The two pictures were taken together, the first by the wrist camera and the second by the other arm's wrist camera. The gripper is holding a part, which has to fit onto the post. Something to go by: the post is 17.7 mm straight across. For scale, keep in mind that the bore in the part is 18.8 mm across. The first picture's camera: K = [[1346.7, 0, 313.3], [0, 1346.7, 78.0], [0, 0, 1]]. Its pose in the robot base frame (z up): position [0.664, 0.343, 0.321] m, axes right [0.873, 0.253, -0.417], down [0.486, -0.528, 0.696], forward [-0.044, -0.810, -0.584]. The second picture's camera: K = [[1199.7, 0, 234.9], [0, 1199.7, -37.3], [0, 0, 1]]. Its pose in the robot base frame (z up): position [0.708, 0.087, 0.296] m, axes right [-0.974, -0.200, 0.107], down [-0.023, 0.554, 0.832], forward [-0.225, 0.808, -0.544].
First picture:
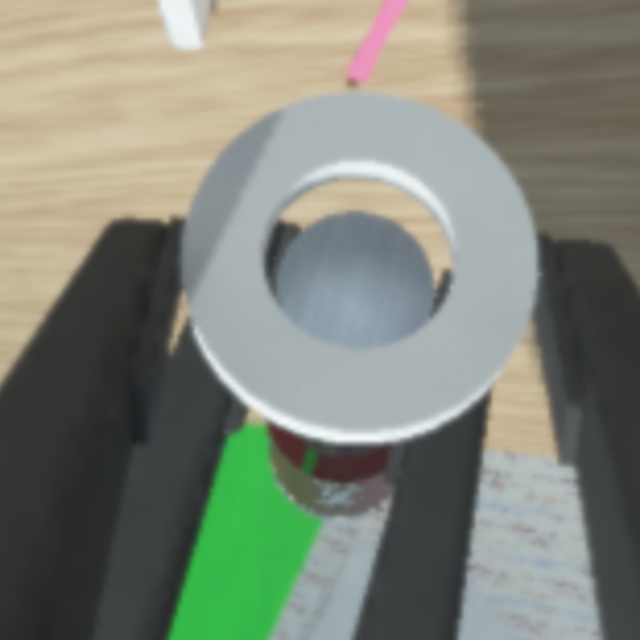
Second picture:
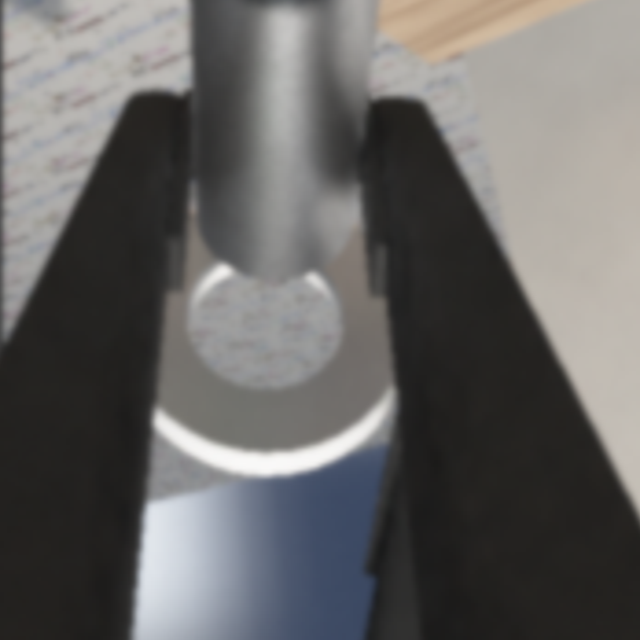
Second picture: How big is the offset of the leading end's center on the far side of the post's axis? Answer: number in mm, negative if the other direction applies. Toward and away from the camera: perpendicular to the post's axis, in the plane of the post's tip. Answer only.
-3.1
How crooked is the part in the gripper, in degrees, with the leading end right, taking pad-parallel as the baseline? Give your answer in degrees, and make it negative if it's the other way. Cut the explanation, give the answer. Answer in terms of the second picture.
0.0
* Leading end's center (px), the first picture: (357, 267)
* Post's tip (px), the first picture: (355, 285)
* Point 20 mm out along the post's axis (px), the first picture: (362, 225)
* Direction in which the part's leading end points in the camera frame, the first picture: [0.00, 0.44, 0.90]
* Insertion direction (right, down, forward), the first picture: [0.00, 0.43, 0.90]
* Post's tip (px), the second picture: (274, 211)
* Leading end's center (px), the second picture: (265, 314)
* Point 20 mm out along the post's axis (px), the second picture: (269, 305)
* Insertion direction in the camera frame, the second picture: [0.00, -0.72, -0.69]
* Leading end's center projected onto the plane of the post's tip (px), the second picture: (268, 235)
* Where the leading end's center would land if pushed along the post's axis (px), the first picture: (352, 312)
